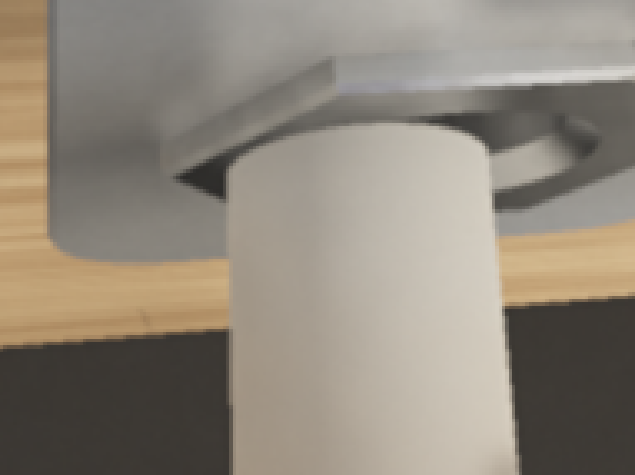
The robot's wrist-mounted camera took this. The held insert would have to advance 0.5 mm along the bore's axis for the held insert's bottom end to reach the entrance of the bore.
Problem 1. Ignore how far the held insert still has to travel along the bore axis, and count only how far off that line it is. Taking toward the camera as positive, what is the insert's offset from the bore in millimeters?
2.1 mm

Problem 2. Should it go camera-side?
No.

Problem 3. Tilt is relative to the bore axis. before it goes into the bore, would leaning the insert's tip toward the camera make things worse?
no

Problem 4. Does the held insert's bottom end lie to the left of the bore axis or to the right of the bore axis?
Left

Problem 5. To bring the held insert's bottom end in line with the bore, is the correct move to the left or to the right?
Right
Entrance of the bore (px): x=444, y=159
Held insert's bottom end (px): x=358, y=168
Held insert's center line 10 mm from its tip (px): x=370, y=375
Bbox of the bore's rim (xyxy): [314, 120, 571, 194]
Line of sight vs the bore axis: 75°
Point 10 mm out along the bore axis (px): x=464, y=361
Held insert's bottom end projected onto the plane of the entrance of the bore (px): x=357, y=158
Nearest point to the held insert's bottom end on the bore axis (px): x=445, y=169
